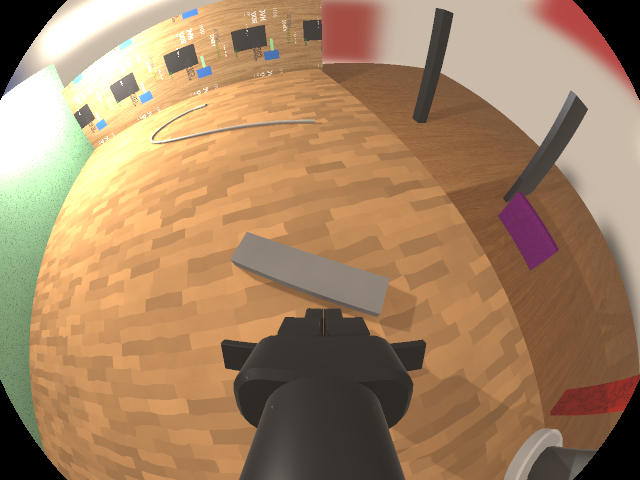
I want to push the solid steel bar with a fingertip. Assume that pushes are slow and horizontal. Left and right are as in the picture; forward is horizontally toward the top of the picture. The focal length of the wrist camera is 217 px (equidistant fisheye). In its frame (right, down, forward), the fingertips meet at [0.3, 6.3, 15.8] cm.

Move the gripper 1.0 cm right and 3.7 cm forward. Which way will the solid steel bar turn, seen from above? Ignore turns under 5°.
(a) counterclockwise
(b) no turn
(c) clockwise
a
